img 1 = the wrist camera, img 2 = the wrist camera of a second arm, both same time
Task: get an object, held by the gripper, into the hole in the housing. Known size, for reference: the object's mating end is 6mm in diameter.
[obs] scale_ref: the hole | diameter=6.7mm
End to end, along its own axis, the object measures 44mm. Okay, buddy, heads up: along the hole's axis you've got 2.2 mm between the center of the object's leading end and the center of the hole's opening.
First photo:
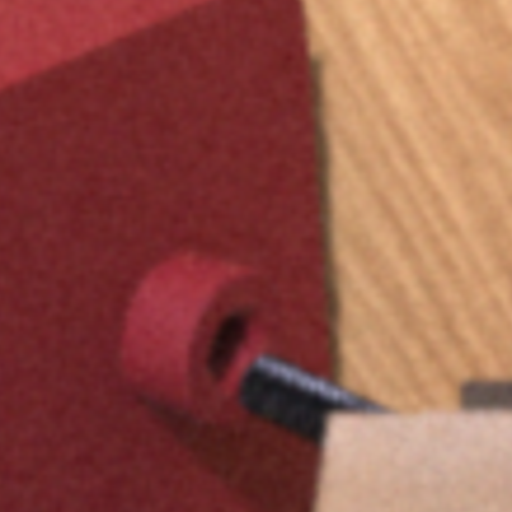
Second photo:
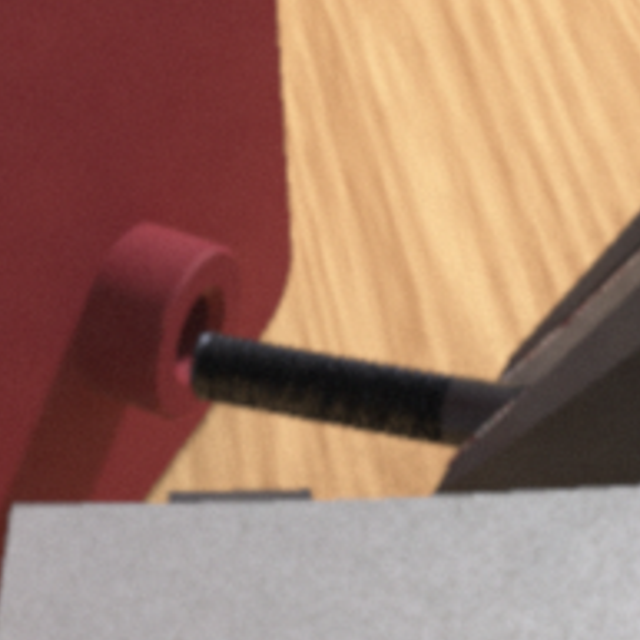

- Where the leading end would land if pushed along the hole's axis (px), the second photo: [183, 358]
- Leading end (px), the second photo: [205, 366]
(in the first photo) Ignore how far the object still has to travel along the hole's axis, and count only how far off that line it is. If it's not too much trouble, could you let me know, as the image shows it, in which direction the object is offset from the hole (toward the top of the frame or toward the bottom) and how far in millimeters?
Toward the bottom of the frame, 2.3 mm
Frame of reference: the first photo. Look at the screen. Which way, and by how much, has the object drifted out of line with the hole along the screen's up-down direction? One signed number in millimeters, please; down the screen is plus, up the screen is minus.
+2.3 mm
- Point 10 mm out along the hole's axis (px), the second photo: [305, 370]
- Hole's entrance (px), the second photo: [200, 334]
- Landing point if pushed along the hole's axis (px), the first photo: [240, 377]
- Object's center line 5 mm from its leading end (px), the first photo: [296, 400]
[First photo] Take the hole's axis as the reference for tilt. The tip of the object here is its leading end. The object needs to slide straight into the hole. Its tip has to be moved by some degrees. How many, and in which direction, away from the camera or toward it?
9 degrees, toward the camera.
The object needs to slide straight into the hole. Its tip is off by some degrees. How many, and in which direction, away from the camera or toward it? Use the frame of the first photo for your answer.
9 degrees, away from the camera.
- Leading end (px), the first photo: [258, 383]
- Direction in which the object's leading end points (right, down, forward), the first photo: [-0.77, -0.19, 0.61]
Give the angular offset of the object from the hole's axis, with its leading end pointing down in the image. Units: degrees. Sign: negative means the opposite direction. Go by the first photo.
-5
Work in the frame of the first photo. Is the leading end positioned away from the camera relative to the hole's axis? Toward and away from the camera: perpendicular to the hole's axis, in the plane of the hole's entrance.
Yes
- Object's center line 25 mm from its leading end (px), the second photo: [481, 416]
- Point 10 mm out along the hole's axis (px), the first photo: [325, 377]
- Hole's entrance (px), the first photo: [237, 350]
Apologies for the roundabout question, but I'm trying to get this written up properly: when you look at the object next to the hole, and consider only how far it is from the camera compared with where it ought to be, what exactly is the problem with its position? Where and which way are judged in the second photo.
It's too close to the camera
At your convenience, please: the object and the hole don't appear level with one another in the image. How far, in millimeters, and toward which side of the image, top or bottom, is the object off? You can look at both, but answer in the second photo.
Toward the bottom, 2.4 mm
